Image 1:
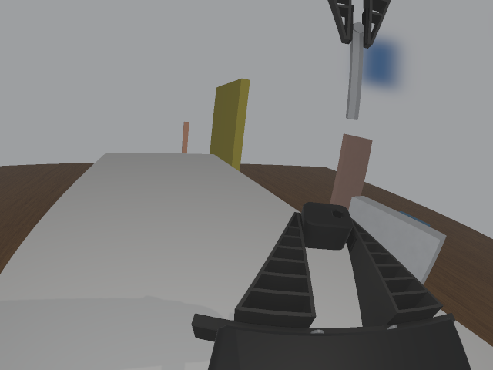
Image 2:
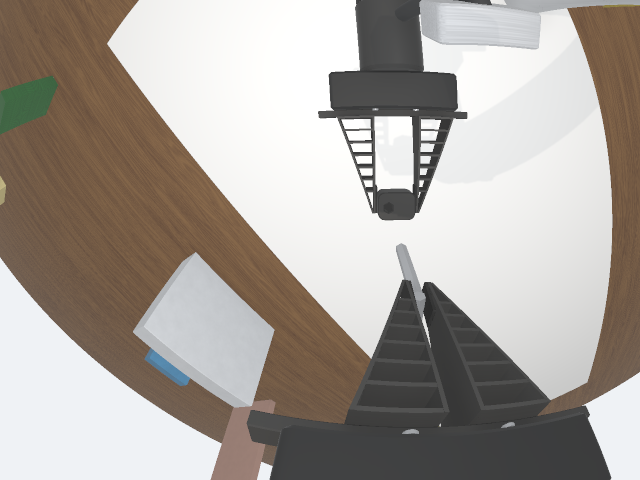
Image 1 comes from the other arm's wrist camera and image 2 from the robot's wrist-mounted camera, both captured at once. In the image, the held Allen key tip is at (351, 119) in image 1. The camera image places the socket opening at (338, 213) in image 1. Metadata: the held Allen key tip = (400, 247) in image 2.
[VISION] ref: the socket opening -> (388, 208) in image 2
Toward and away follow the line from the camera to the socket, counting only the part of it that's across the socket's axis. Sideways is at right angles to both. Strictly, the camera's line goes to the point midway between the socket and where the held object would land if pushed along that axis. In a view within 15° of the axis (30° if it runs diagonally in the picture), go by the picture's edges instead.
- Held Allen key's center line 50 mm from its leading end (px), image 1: (357, 41)
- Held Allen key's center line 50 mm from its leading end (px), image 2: (414, 292)
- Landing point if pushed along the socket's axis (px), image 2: (391, 224)
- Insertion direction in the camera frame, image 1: [-0.06, 0.86, 0.51]
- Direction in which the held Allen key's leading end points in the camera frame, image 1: [-0.05, 0.93, 0.37]
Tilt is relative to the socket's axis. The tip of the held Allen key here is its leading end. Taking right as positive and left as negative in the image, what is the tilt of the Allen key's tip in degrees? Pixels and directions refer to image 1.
5.1°
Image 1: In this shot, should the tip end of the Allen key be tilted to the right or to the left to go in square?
It should be tilted to the left.
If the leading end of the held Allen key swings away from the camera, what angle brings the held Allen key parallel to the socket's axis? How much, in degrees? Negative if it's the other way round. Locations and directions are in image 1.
7.5
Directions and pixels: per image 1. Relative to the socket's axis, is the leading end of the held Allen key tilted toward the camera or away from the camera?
Toward
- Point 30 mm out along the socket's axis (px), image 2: (392, 216)
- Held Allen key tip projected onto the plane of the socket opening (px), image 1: (330, 200)
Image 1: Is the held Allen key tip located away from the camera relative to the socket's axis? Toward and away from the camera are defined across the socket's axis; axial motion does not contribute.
Yes
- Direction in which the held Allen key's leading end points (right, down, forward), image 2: [0.08, -0.46, 0.88]
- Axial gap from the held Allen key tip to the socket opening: 60 mm
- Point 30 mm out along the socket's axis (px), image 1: (351, 173)
